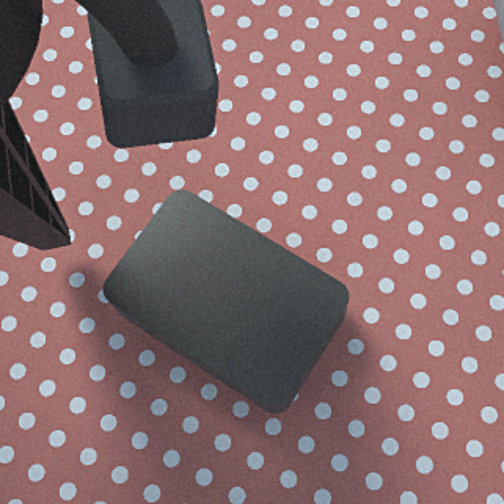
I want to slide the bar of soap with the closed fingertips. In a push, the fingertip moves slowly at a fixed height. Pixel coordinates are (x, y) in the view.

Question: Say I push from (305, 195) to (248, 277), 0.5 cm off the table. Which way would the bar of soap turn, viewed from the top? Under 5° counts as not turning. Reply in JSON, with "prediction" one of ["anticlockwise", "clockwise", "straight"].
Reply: {"prediction": "straight"}
